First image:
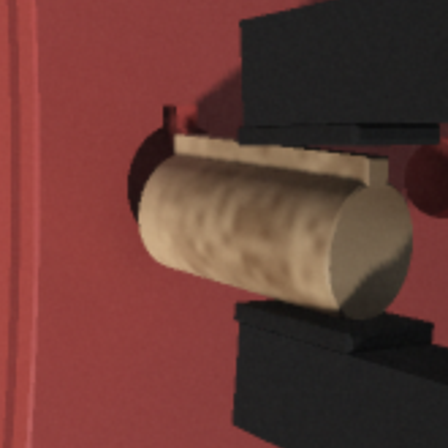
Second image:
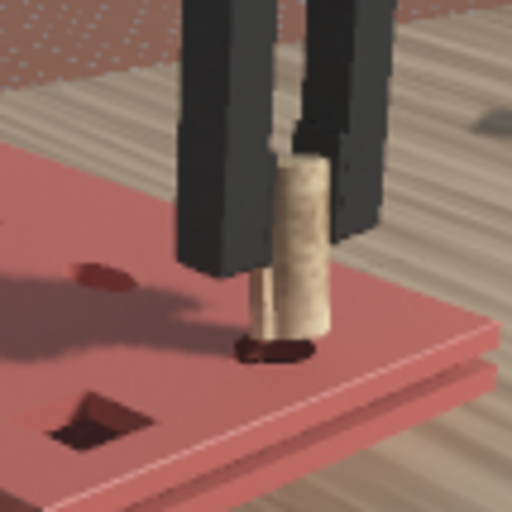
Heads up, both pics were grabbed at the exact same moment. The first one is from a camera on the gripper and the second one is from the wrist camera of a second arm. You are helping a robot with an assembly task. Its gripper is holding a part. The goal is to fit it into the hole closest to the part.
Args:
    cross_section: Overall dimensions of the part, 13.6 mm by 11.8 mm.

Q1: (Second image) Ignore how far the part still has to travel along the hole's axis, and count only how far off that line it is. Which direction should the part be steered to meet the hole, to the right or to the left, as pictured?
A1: It should be steered to the left.
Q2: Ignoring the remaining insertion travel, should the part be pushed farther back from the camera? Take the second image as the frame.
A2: No.
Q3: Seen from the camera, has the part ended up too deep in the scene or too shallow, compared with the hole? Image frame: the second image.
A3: Too deep
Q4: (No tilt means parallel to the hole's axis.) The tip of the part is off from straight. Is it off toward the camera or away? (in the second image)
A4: toward
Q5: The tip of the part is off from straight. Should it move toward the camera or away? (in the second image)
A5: away
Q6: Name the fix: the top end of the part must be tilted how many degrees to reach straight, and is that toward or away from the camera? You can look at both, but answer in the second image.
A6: 10 degrees toward the camera
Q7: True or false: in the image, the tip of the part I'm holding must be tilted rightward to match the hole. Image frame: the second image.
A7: False
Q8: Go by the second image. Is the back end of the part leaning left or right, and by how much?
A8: Left, 4°
